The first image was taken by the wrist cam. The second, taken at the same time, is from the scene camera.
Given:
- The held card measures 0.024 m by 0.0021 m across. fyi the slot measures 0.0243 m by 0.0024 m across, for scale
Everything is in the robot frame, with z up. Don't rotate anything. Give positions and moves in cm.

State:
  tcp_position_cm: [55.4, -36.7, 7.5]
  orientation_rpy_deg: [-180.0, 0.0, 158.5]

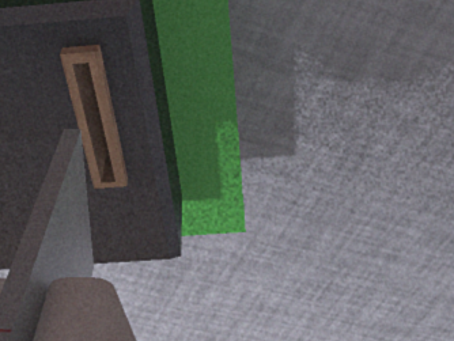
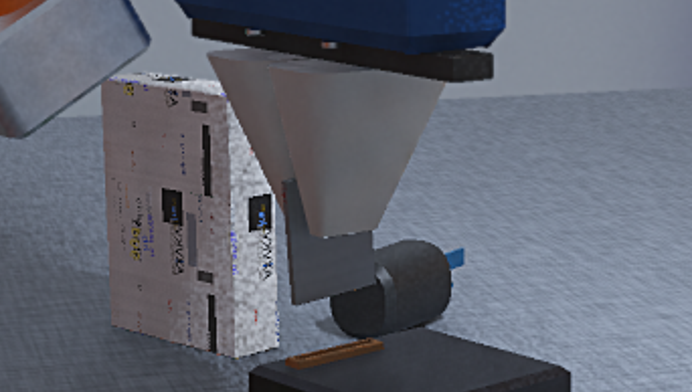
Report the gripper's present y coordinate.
-36.7 cm
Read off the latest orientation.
[-180.0, 0.0, 158.5]
